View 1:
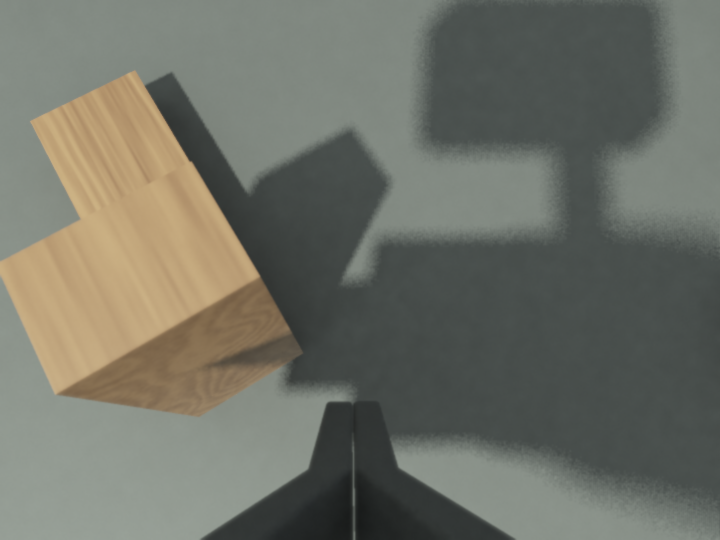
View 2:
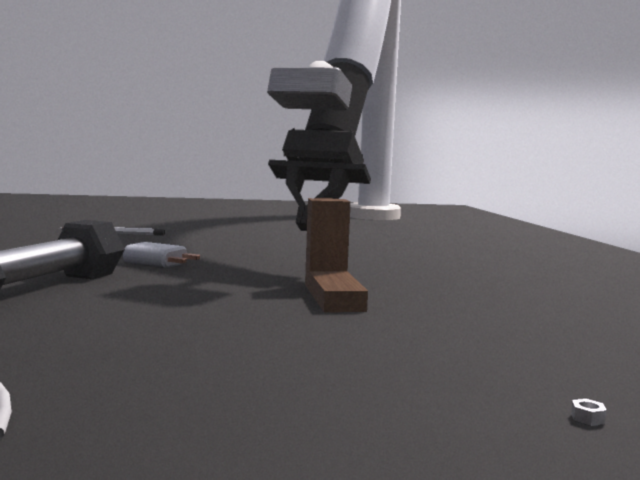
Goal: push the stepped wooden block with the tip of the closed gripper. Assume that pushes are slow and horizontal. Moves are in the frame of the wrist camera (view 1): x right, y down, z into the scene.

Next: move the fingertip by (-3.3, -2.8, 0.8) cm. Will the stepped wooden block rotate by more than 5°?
No
